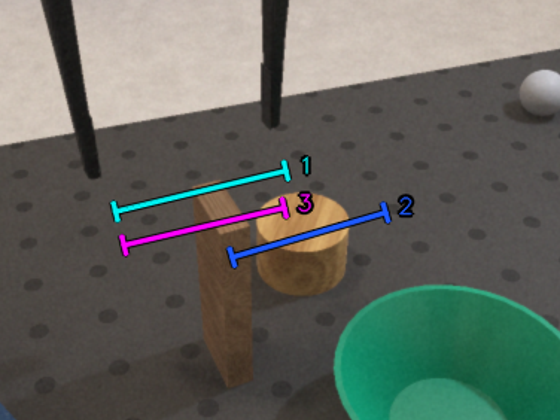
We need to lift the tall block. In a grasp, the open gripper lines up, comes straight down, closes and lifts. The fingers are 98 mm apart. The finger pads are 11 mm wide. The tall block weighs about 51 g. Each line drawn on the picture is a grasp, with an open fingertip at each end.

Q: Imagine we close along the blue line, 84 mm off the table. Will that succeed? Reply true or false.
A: false
